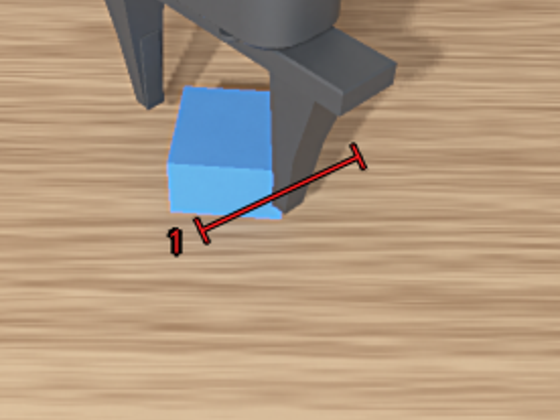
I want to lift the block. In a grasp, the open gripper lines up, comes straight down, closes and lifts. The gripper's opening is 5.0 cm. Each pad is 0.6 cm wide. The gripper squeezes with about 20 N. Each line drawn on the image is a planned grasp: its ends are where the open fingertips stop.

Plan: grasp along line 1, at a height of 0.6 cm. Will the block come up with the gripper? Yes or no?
No
